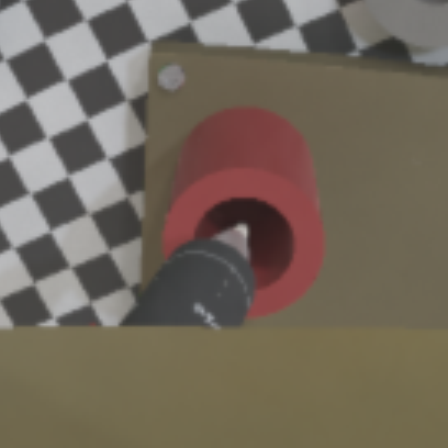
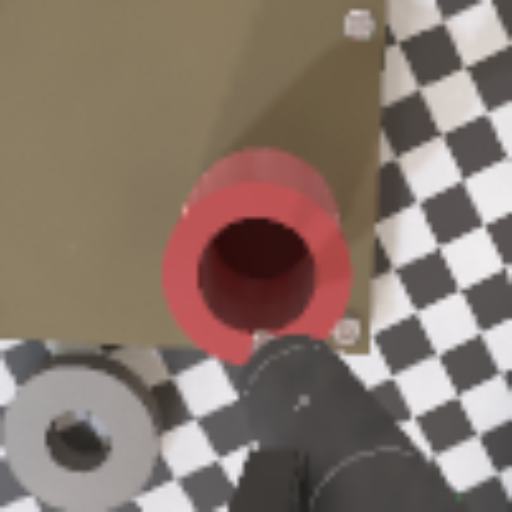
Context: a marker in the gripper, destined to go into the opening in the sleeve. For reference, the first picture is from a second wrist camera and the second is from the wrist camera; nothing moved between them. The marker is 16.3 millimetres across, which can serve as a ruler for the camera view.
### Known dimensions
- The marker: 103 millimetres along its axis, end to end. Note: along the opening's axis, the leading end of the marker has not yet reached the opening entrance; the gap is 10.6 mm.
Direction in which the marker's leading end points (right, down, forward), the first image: [0.31, -0.48, 0.82]
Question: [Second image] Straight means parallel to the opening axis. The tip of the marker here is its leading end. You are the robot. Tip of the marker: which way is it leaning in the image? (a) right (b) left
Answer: b
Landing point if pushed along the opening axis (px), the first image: (242, 209)
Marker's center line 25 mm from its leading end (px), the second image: (290, 384)
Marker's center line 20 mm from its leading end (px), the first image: (218, 268)
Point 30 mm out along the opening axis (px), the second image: (252, 323)
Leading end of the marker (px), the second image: (259, 336)
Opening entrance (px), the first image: (243, 245)
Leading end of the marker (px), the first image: (242, 229)
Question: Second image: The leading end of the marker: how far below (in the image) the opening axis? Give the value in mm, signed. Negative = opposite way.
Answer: 7.6
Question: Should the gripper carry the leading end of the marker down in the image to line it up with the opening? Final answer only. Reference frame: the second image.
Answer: No
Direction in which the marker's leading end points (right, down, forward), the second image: [-0.31, -0.13, 0.94]
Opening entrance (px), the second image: (256, 276)
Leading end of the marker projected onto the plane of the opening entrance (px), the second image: (260, 318)
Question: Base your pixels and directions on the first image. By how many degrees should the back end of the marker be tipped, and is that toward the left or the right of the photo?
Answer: 11°, toward the right.
